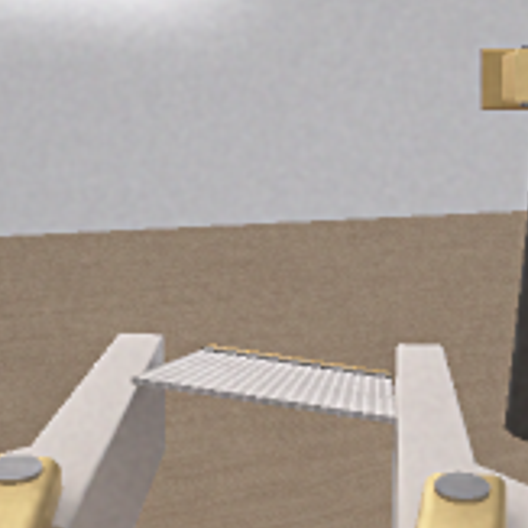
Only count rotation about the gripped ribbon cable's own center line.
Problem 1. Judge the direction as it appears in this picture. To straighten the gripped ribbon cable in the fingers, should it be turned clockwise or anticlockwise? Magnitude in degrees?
6.4 degrees anticlockwise
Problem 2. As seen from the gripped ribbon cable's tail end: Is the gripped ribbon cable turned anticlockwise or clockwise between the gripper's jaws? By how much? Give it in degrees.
6.4 degrees clockwise
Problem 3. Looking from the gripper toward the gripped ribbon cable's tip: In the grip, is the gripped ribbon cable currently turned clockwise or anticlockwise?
clockwise
